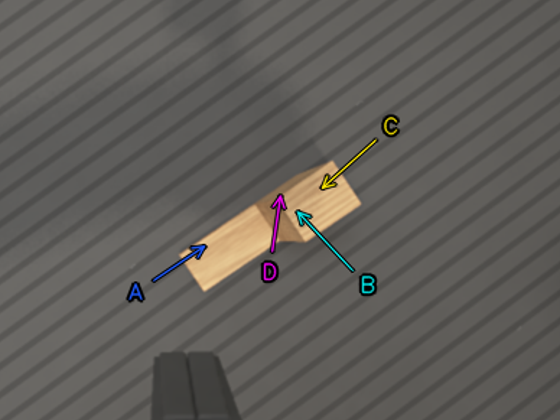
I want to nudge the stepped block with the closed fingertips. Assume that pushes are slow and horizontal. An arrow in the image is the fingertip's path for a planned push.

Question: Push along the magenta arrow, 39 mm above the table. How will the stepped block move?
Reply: It slides, and turns clockwise by about 10° (seen from above).
